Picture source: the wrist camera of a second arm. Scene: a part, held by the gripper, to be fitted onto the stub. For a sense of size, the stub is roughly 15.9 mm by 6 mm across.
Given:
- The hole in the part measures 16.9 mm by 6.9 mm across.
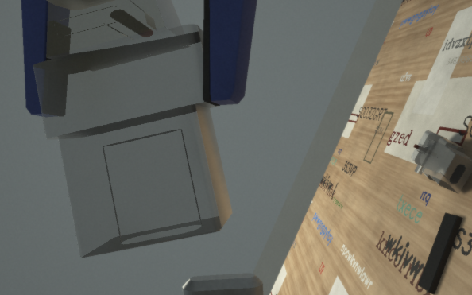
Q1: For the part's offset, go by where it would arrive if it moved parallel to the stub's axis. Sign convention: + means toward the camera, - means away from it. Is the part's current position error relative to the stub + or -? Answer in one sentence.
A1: The error is -.
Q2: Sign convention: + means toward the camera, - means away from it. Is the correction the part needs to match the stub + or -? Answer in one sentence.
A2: The correction is +.
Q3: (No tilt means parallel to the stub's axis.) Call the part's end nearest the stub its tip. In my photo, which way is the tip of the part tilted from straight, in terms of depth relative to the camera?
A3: Toward the camera
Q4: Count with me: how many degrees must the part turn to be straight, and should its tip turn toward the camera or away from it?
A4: 2 degrees, away from the camera.
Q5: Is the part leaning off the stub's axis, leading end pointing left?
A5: No
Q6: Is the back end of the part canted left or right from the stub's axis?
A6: Left
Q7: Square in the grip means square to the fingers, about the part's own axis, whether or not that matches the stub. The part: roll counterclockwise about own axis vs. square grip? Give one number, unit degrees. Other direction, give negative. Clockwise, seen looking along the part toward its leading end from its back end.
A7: 14
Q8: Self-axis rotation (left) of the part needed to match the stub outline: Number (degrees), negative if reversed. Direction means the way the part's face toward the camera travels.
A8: -11
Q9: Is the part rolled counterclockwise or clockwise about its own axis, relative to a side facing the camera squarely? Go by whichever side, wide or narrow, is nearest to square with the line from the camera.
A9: Clockwise
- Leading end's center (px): [161, 234]
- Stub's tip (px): [222, 276]
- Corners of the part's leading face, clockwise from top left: [77, 259], [114, 236], [233, 213], [221, 231]
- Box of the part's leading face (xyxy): [77, 213, 233, 259]
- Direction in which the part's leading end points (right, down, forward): [0.21, 0.97, -0.09]
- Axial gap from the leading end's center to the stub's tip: 8.7 mm
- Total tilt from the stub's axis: 10 degrees
